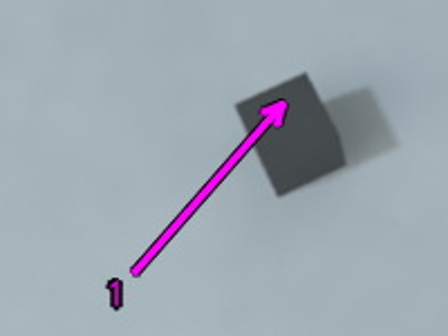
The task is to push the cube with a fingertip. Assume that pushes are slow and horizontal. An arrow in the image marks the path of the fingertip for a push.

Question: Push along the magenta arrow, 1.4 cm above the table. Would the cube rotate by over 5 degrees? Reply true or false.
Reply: true
